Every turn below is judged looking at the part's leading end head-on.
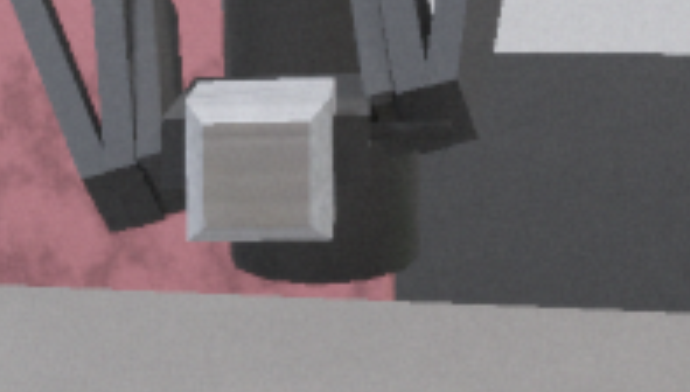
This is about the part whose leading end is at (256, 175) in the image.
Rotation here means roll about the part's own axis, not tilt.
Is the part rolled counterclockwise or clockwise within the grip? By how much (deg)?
clockwise, 14 degrees
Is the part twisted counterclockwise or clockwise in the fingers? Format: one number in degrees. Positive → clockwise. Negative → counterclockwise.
14
